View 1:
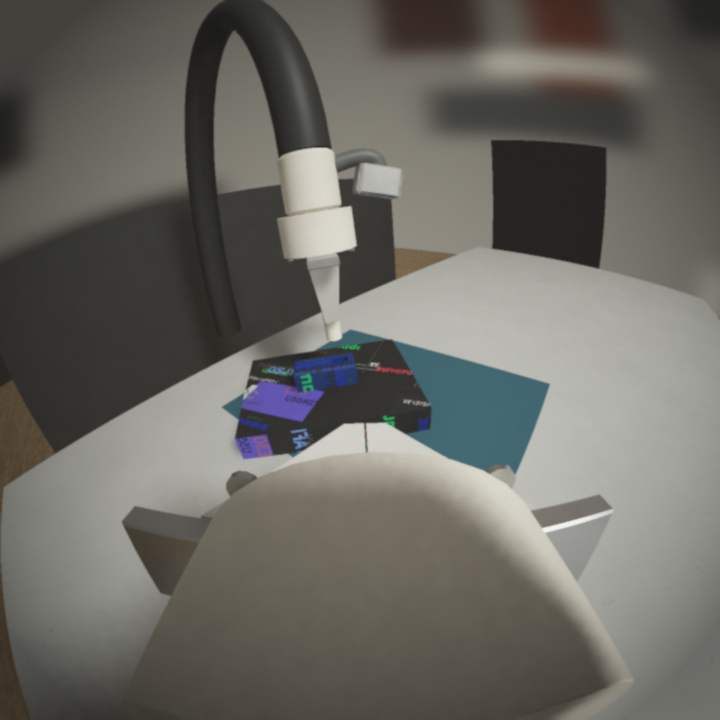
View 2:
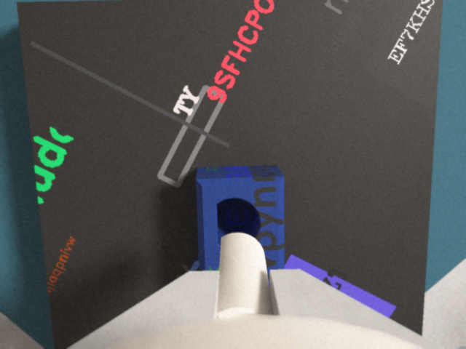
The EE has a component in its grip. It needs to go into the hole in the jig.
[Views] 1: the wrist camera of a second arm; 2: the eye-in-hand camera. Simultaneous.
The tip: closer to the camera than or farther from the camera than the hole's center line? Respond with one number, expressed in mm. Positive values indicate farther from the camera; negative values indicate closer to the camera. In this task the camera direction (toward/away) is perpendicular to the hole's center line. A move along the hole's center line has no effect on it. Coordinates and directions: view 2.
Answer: 1.8
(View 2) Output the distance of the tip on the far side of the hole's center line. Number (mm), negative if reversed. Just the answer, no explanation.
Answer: 1.8
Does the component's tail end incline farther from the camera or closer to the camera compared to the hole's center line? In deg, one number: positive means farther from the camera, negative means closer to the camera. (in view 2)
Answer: 2
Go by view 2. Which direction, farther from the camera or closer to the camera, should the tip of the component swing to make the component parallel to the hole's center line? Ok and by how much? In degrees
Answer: 2 degrees farther
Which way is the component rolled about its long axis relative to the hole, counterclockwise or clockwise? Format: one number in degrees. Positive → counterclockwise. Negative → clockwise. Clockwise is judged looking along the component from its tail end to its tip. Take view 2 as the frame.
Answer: 0
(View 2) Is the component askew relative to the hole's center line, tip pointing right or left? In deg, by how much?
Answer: 2 degrees right
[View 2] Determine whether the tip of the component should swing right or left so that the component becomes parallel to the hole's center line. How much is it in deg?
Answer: 2 degrees left
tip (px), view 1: (334, 338)
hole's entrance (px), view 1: (339, 359)
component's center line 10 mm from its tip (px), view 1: (332, 327)
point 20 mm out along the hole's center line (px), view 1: (336, 338)
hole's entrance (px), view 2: (233, 223)
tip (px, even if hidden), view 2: (237, 257)
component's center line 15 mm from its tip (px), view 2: (237, 286)
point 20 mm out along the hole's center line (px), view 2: (236, 249)
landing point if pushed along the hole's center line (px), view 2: (234, 230)
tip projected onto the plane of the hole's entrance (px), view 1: (337, 359)
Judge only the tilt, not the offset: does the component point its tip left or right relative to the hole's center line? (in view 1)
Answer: right
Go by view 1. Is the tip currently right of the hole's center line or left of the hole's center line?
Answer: left
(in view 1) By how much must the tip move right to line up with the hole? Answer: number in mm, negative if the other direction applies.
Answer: 1.8
